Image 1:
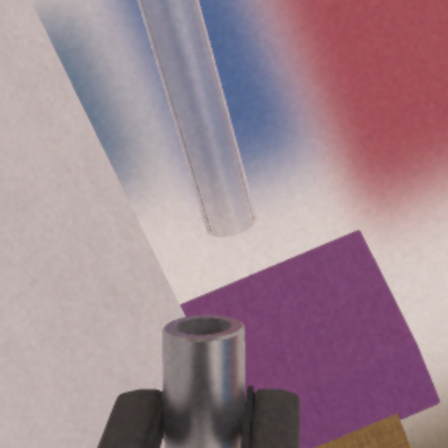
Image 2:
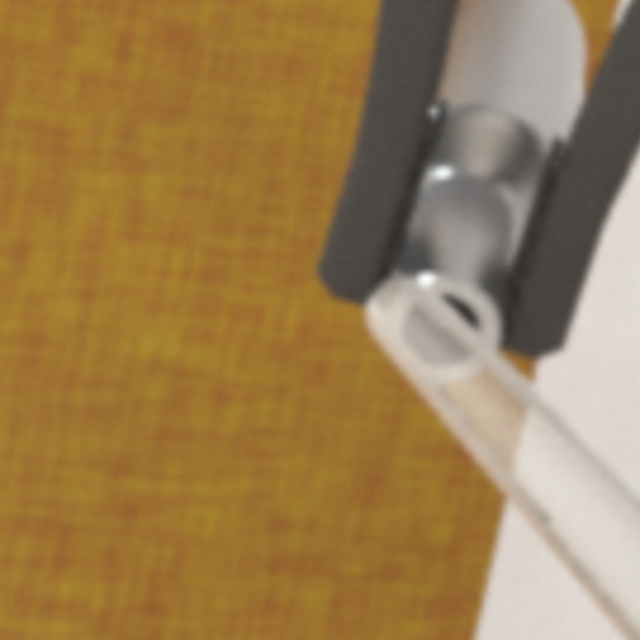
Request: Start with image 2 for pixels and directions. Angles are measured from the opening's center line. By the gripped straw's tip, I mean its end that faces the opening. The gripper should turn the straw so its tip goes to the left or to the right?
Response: So the tip goes to the right.

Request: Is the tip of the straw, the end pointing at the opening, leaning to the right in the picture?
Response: No

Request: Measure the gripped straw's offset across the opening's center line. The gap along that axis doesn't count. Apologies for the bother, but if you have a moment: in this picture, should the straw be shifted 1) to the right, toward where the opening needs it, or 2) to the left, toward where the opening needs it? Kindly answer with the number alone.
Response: 1

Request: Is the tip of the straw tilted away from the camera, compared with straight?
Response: Yes

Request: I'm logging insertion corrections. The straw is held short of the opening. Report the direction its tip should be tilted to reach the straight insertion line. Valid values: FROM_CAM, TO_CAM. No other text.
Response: TO_CAM

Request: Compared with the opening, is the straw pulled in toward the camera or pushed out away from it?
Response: Pulled in

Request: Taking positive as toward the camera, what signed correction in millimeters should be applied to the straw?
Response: -10.1 mm
